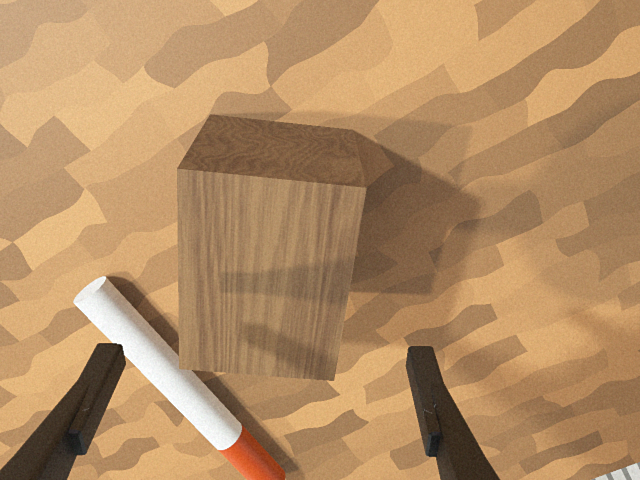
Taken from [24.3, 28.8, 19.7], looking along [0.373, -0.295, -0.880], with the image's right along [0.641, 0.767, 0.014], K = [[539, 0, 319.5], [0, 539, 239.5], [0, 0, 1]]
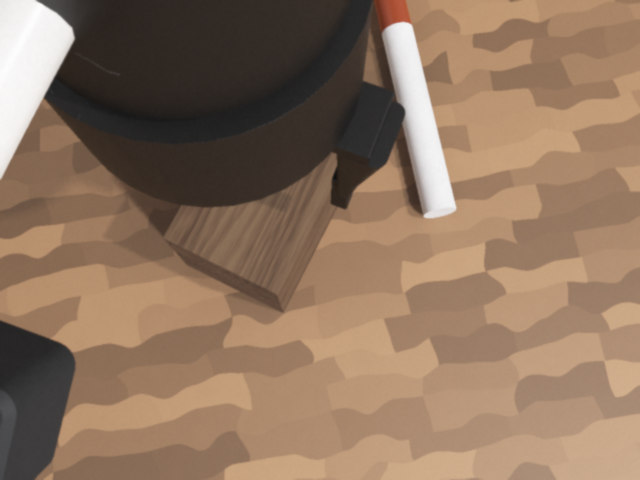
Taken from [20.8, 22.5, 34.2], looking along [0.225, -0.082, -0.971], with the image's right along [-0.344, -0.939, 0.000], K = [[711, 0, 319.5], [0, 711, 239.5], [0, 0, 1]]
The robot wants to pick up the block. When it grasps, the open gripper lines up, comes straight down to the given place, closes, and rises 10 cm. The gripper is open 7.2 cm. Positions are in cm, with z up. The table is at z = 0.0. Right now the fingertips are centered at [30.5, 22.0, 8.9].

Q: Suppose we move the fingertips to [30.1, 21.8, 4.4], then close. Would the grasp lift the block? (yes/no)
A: yes

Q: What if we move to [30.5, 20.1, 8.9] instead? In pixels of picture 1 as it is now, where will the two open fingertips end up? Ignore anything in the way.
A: [77, 390] and [348, 392]

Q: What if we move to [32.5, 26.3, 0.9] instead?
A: [305, 185] and [496, 189]
